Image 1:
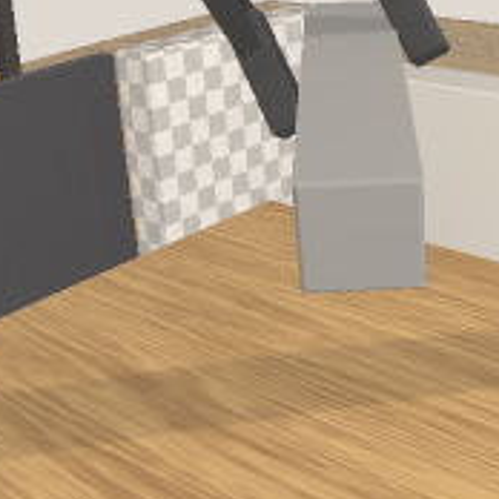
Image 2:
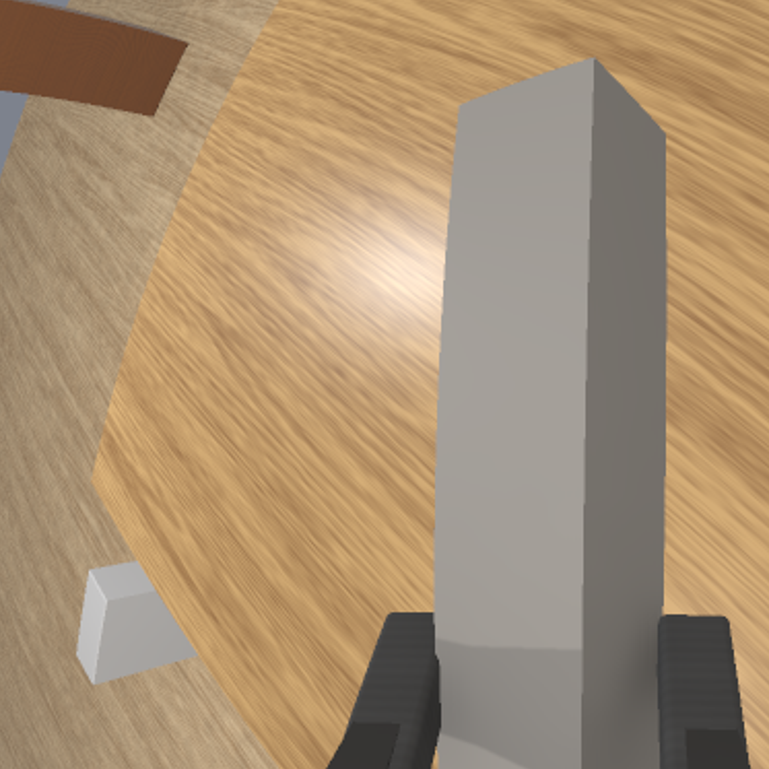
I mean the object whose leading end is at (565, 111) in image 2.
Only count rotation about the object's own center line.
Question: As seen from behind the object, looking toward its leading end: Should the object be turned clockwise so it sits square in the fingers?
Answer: Yes
